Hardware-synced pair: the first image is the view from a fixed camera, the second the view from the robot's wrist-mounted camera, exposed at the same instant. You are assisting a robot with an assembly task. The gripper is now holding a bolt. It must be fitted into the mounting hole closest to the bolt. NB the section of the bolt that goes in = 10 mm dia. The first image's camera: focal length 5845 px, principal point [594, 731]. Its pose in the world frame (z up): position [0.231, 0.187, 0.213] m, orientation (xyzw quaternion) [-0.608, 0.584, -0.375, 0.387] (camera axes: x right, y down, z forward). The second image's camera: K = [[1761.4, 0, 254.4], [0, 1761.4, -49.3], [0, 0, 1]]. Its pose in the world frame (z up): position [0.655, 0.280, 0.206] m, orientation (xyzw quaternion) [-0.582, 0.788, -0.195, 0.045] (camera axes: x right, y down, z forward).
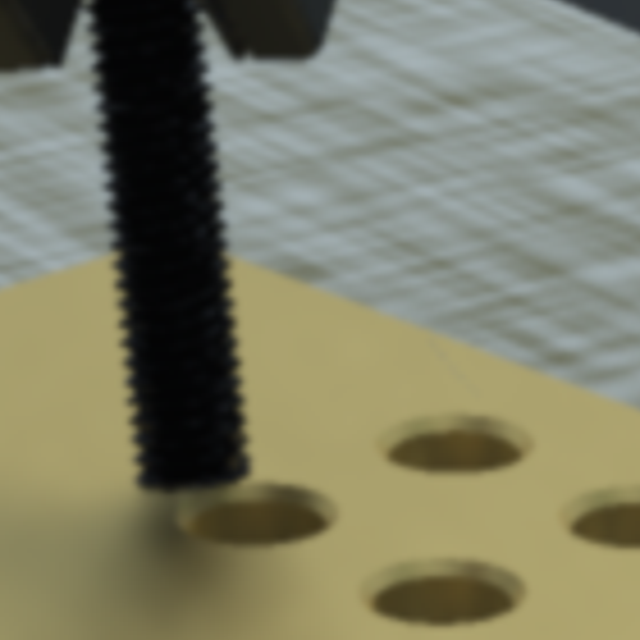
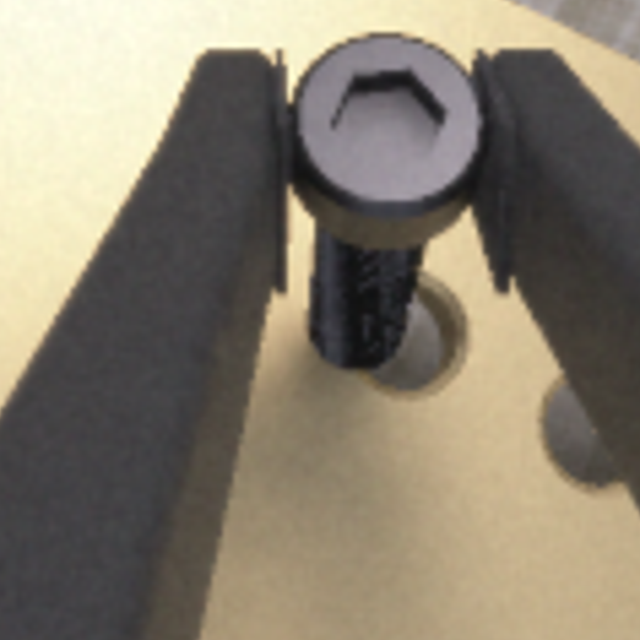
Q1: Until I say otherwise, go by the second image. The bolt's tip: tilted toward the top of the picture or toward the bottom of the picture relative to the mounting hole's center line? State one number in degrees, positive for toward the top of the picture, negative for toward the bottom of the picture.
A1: -8
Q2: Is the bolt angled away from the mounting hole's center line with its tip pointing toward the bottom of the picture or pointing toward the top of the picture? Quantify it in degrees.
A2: down, 8°
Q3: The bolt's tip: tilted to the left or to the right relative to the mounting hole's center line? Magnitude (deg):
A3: right, 9°
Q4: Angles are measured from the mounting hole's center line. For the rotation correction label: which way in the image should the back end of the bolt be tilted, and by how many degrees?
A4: Right, 9°
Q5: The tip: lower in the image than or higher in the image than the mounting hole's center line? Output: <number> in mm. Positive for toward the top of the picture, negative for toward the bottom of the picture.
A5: 0.2
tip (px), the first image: [194, 480]
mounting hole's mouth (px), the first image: [257, 514]
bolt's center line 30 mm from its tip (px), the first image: [155, 115]
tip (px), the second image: [356, 325]
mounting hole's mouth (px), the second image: [406, 332]
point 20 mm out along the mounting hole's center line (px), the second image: [458, 297]
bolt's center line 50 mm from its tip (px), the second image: [389, 120]
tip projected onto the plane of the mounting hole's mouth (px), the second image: [351, 329]
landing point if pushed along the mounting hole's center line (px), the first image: [195, 503]
